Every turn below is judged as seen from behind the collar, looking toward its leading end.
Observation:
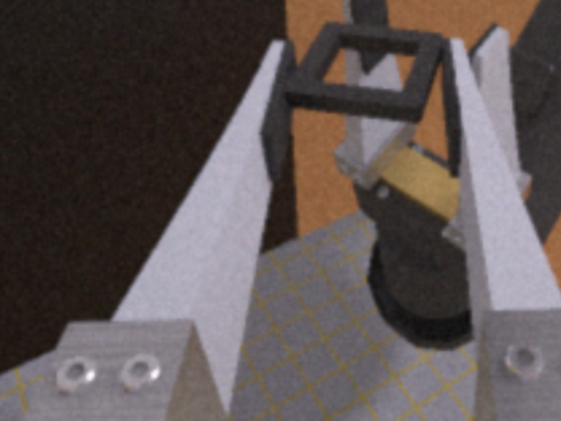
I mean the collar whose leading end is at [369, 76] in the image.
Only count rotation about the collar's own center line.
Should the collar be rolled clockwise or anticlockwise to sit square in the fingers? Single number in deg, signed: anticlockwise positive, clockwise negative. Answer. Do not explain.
+13
